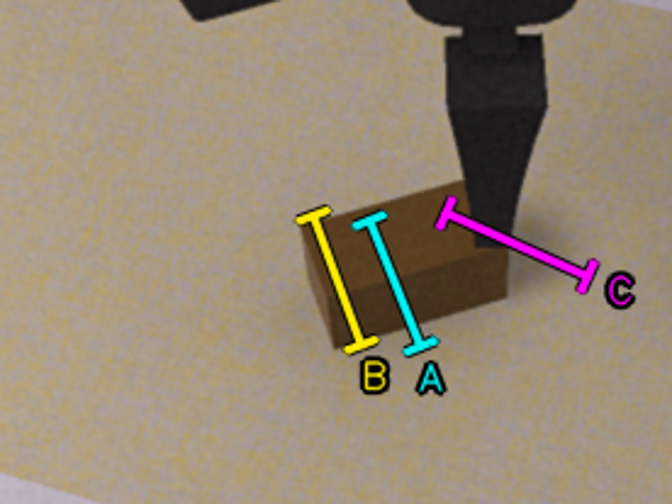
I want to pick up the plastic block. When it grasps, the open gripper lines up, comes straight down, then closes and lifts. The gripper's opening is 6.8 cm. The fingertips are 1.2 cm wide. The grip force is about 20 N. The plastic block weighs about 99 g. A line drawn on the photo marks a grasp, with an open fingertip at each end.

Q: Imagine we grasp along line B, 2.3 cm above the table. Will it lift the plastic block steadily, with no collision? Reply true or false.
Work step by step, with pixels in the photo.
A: Open fingertips: (313, 215) and (361, 345)
Way in: clear.
The fingers overlap it by 1.5 cm from their tips.
Width at the pads: 3.7 cm
Once gripped, the pads press on it head-on.
Weight: about 99 g
Center of mass: (405, 262), 3.0 cm horizontally from the middle of where it's gripped
The pads can hold that.
Answer: true
